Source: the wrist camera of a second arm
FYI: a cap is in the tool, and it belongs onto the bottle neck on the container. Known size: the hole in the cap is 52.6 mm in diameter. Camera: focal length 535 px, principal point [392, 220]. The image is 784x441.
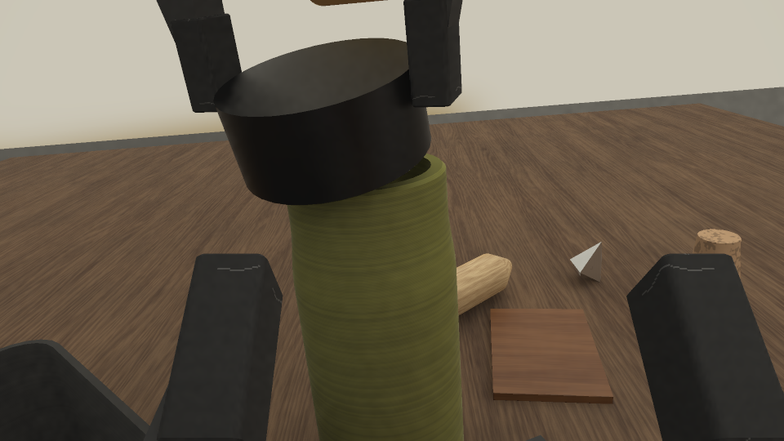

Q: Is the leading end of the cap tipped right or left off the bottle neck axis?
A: right

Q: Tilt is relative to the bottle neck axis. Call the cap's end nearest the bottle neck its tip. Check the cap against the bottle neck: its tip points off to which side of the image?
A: Right

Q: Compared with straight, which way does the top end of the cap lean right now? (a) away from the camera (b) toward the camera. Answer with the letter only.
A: b

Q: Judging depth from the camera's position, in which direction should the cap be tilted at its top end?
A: Away from the camera's position

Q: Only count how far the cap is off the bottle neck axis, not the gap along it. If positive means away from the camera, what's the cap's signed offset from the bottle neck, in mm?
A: -6.6 mm

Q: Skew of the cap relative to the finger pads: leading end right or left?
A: right
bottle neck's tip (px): [364, 168]
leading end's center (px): [337, 153]
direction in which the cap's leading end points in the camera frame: [0.19, 0.82, 0.55]
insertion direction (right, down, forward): [0.08, 0.93, 0.35]
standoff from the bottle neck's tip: 7.2 mm
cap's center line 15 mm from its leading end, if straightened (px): [331, 103]
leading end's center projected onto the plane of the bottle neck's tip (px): [340, 176]
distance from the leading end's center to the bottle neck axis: 10.2 mm
